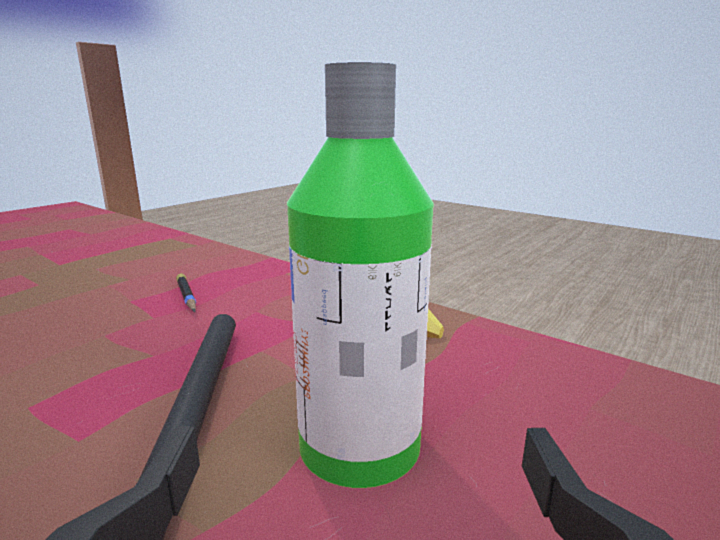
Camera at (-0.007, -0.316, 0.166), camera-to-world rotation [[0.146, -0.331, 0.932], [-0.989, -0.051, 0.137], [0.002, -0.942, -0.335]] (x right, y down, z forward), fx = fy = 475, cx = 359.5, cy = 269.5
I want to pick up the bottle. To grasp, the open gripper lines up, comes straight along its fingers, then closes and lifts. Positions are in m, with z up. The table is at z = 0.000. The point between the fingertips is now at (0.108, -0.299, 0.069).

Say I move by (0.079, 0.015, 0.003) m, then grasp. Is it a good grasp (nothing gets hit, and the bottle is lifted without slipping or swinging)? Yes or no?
Yes

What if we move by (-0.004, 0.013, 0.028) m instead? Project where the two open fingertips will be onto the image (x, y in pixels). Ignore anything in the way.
(135, 367) and (491, 368)

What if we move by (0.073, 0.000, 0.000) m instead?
(274, 334) and (494, 334)

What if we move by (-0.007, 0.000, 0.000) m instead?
(187, 461) and (527, 462)
